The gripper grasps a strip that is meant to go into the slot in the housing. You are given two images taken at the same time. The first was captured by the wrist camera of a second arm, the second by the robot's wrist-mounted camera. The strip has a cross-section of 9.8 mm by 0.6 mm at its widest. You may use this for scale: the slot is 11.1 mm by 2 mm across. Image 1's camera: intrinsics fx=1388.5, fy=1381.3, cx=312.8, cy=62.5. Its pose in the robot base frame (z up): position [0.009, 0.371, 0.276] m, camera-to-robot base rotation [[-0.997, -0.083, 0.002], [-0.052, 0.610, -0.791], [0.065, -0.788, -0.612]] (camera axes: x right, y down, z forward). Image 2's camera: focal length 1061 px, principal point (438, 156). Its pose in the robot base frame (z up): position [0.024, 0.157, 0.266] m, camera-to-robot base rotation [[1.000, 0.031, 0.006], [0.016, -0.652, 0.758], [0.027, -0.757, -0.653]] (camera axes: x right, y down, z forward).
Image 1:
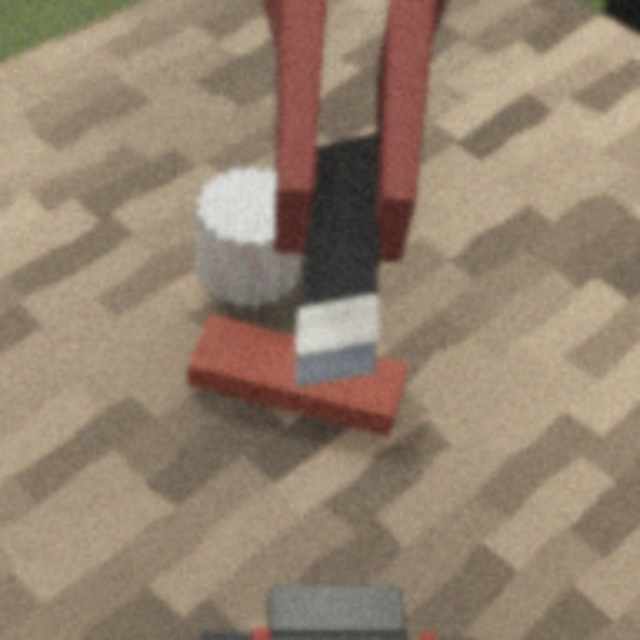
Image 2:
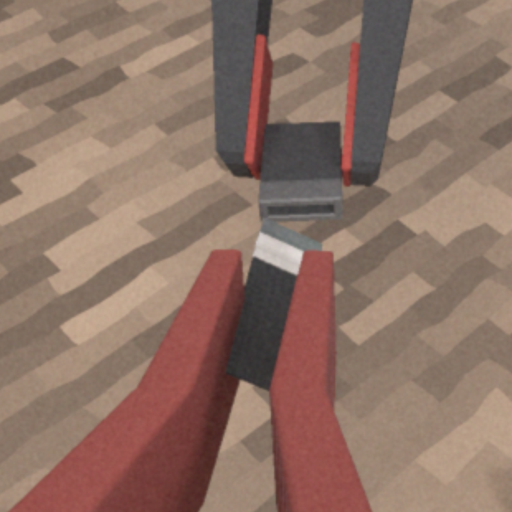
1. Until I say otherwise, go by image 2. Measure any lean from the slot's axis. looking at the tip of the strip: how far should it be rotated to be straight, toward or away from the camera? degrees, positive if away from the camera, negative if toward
-6°
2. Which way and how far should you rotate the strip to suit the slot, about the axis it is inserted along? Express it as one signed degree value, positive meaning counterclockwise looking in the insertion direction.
+29°
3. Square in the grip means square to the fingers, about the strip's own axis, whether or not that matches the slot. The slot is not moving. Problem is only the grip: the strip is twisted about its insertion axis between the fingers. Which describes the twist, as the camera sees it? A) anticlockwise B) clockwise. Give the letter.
B
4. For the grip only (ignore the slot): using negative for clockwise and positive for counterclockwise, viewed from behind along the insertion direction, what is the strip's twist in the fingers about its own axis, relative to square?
-29°
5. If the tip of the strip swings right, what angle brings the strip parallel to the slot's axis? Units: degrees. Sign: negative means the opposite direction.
-6
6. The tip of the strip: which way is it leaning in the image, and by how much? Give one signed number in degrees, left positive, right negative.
-6°
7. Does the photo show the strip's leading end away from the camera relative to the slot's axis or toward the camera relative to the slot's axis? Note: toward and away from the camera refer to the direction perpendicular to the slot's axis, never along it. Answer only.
Toward
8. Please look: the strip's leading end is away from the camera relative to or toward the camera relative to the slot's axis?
Toward
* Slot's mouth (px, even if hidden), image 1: (333, 594)
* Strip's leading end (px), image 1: (334, 380)
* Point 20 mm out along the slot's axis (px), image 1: (325, 432)
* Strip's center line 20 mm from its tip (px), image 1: (342, 231)
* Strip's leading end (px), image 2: (292, 232)
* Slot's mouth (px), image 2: (300, 211)
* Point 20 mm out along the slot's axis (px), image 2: (298, 291)
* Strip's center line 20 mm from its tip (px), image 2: (274, 314)
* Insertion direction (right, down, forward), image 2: [-0.09, -0.59, 0.81]
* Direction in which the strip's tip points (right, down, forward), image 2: [0.00, -0.49, 0.87]
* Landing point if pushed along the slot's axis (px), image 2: (295, 156)
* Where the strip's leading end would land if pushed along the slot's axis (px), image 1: (344, 541)
